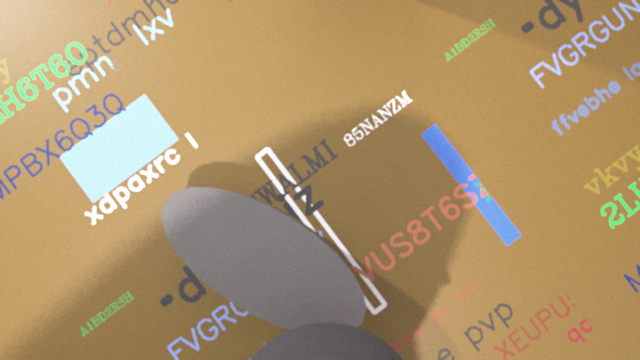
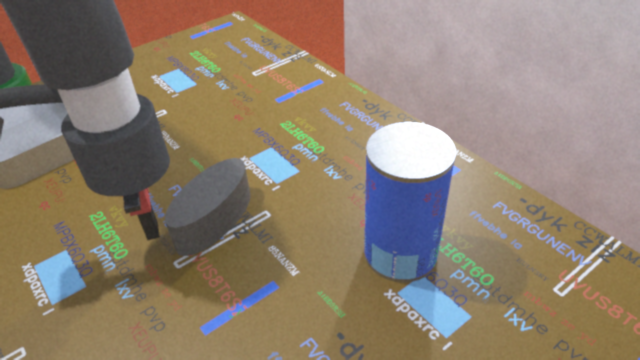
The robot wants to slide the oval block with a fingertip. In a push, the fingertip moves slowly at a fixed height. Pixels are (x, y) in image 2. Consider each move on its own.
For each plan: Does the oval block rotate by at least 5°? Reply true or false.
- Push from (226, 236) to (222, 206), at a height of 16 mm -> true
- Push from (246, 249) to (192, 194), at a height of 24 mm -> true
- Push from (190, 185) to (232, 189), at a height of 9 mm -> true
